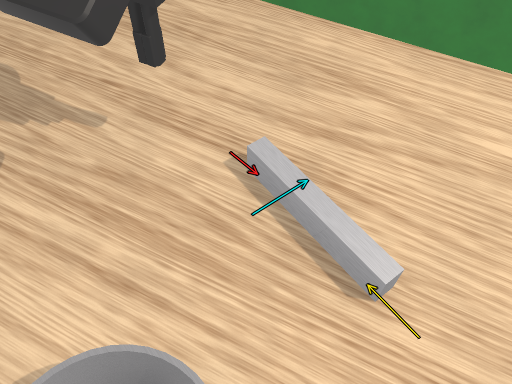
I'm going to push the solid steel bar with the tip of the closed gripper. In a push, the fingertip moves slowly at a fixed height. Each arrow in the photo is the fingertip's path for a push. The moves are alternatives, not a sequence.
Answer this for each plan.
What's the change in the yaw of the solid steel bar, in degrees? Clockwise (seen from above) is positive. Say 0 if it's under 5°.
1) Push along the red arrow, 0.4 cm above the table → 0
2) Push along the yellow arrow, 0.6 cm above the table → 0
